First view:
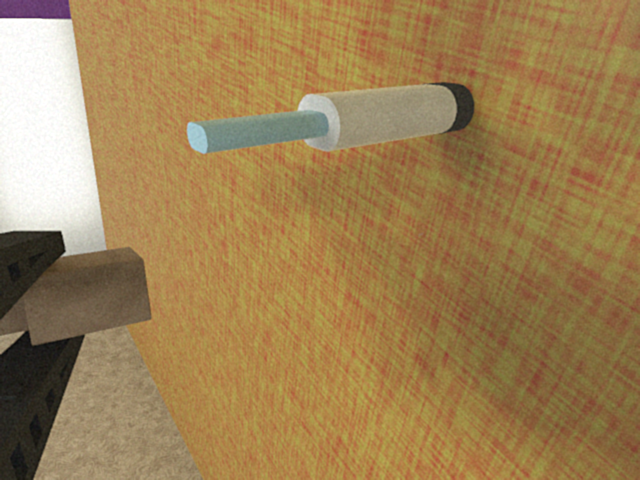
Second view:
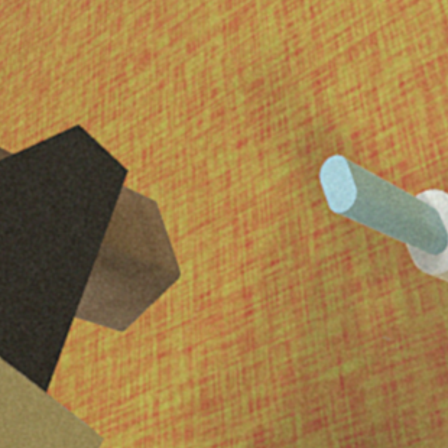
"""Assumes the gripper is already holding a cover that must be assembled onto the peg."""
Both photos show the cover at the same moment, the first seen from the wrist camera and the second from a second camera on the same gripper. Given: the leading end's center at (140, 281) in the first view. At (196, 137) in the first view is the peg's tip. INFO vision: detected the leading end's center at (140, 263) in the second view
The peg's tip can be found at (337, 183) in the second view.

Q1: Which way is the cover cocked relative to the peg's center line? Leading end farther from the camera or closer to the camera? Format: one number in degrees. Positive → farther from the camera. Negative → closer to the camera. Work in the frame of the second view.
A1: -2.2

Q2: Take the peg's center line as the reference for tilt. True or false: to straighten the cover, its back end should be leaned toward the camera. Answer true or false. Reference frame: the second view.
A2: true

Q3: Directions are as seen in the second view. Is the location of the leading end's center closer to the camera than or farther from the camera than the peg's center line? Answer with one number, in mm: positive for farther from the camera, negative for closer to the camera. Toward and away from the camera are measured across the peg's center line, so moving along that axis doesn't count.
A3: 18.2

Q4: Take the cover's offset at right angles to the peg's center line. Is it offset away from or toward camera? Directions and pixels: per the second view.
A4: Away

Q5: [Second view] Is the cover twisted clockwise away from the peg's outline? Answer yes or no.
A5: No

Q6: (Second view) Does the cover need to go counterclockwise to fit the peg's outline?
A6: No

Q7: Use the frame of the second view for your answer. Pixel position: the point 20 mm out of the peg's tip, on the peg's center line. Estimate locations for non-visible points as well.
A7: (259, 144)

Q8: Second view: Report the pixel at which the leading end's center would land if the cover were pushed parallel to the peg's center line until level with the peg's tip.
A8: (220, 284)

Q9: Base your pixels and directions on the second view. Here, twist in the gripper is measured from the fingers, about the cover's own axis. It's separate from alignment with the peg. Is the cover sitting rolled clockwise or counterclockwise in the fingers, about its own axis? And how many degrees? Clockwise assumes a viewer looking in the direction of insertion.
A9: Counterclockwise, 13.2°

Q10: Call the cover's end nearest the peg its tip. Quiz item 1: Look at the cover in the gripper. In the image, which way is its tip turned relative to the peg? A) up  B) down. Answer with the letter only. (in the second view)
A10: B

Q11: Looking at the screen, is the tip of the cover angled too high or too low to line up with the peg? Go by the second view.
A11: Too low

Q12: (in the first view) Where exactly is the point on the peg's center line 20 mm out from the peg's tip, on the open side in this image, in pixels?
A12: (104, 149)

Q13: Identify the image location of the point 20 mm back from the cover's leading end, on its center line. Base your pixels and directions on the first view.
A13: (40, 298)

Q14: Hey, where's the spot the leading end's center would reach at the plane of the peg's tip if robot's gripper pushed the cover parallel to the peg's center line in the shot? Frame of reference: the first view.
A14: (213, 261)

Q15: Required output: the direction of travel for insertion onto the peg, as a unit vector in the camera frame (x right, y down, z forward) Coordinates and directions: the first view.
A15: [0.82, -0.23, 0.53]

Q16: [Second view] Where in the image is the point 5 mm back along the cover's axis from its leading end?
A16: (115, 253)

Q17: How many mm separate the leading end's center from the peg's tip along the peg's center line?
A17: 17.9 mm

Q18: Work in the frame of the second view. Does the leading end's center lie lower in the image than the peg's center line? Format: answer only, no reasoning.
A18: Yes

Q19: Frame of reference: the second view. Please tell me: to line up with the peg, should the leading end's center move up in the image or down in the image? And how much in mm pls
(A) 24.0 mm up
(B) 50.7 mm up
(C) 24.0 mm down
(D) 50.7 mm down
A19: A

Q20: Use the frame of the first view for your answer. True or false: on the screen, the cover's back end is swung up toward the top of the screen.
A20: True

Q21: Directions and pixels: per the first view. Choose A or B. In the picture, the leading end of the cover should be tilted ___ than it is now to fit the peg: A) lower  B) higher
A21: B
